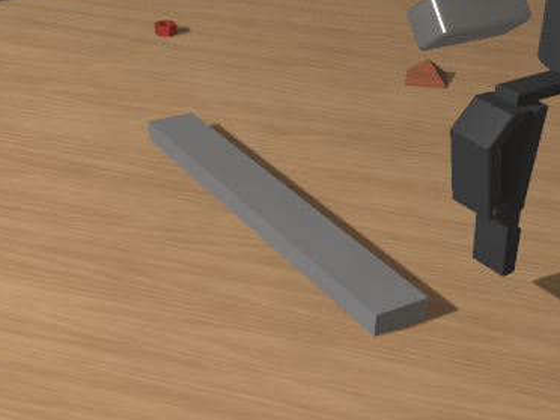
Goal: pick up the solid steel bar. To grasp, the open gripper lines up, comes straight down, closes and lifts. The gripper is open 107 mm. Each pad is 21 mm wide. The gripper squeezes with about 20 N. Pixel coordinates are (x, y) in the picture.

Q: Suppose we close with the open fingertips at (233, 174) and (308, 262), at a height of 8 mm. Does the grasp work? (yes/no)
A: no
